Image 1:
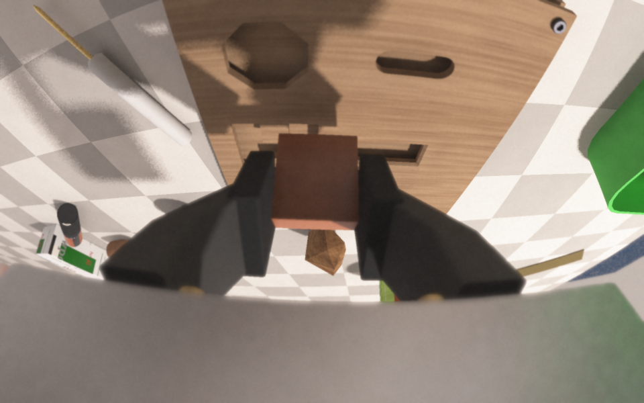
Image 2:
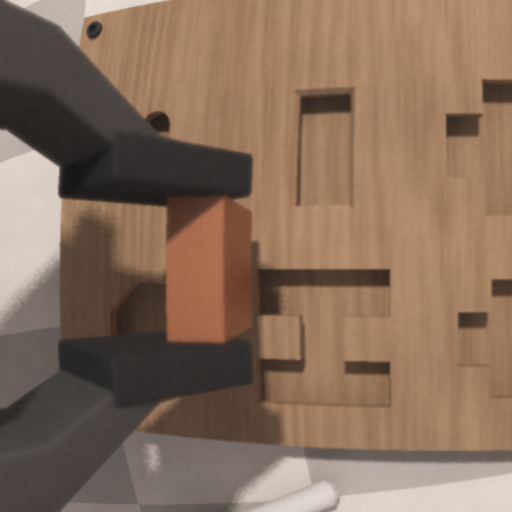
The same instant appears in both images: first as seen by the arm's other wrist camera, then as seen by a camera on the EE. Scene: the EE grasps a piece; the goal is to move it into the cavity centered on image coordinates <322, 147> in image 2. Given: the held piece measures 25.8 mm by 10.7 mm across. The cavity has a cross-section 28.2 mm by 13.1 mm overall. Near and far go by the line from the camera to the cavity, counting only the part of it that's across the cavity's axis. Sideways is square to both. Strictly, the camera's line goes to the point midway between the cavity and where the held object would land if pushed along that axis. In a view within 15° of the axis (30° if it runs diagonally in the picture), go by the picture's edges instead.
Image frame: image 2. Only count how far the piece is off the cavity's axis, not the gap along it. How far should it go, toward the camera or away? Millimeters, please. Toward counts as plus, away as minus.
+6.3 mm
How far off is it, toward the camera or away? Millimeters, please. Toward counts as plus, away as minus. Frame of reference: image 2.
-6.3 mm
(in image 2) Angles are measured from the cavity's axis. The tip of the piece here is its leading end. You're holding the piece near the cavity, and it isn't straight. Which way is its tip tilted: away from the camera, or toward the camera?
away
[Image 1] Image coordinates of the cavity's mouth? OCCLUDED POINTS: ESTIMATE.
[388, 154]
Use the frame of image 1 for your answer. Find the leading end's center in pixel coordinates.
[317, 141]
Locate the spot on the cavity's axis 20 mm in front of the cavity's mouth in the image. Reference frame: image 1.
[393, 196]
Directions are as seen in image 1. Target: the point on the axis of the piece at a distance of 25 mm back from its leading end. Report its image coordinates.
[315, 212]
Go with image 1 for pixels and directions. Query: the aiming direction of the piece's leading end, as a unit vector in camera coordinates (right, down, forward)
[0.03, -0.95, 0.32]
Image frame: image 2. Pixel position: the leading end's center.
[228, 269]
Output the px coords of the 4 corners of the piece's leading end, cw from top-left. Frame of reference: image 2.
[206, 212], [252, 212], [252, 326], [206, 325]
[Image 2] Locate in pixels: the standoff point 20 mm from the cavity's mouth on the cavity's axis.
[302, 125]
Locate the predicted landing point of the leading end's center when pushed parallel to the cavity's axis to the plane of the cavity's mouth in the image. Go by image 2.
[244, 269]
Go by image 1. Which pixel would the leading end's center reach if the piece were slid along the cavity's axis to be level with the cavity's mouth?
[318, 119]
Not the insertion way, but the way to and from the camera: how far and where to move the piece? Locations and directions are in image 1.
23.6 mm farther from the camera
